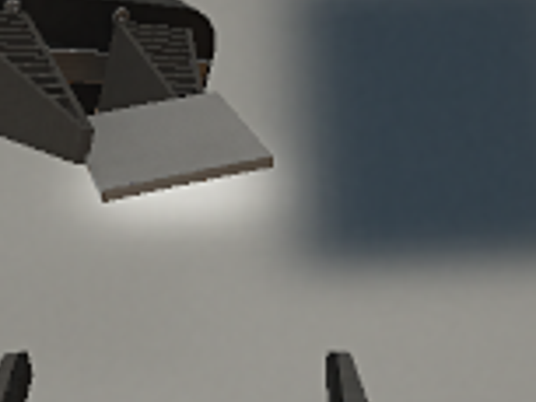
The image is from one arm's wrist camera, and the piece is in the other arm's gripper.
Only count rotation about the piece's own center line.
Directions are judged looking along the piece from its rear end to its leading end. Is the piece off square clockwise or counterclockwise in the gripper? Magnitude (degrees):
Clockwise, 18°

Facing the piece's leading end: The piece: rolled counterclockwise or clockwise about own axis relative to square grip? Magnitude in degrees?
Counterclockwise, 18°

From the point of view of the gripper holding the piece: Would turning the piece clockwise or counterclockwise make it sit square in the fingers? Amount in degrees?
Counterclockwise, 18°
